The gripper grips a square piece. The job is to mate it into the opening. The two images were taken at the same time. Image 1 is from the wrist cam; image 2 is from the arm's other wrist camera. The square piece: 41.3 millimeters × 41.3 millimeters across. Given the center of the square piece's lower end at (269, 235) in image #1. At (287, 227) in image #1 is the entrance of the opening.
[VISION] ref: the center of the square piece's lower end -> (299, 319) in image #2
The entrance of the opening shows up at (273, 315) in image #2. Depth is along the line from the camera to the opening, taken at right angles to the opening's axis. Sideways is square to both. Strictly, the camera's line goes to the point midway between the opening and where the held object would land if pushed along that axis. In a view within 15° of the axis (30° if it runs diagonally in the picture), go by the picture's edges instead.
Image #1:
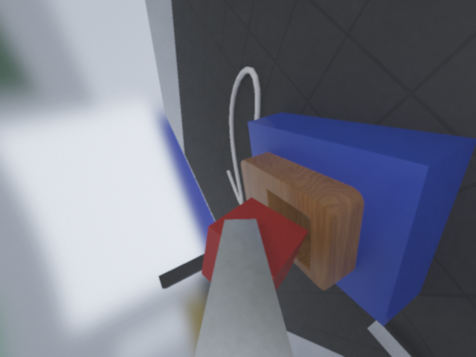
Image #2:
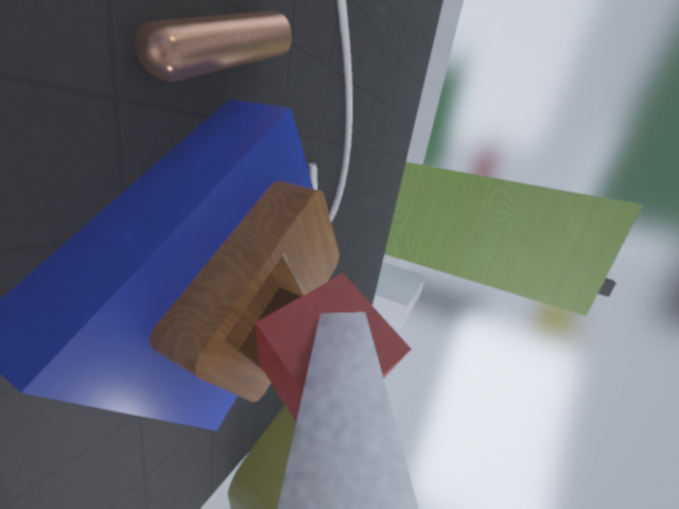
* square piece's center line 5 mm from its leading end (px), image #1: (265, 239)
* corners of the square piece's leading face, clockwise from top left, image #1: (251, 197), (308, 231), (287, 274), (240, 239)
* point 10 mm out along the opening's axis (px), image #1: (275, 234)
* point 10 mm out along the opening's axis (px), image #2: (291, 323)
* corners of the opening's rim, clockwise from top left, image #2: (284, 255), (306, 298), (264, 369), (225, 341)
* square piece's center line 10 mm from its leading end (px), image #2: (312, 337)
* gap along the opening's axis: 13.1 mm
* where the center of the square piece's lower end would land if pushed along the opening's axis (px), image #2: (275, 309)
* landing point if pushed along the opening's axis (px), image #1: (285, 227)
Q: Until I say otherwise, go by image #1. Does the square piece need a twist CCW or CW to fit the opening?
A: It needs a 16° twist CCW.
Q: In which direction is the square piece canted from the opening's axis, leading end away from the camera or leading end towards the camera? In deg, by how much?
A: away, 24°
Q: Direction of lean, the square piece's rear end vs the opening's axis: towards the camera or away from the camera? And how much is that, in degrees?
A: towards, 24°
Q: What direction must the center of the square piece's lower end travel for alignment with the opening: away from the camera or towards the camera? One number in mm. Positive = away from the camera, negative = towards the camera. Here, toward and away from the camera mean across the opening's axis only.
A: -3.0
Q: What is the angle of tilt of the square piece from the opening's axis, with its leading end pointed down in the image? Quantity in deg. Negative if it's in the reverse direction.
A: -12
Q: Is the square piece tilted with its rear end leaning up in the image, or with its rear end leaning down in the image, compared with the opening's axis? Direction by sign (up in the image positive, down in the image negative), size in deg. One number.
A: -12
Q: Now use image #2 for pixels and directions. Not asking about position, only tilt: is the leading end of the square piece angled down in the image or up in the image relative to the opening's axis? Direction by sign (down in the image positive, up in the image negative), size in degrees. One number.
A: -27
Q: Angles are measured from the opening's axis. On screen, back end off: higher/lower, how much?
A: Lower, 27°
